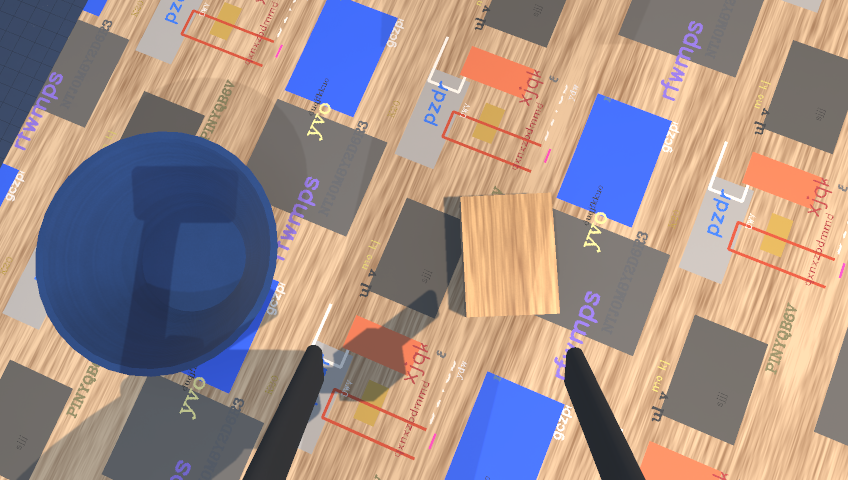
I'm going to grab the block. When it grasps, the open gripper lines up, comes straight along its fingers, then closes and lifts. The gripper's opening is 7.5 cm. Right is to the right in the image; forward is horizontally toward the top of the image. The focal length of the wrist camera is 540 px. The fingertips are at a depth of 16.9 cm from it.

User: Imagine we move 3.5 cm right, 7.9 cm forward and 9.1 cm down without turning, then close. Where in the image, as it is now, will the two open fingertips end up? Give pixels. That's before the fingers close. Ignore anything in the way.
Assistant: [437, 185] and [589, 185]

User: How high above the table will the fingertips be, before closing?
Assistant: 3.0 cm

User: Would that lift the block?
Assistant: No
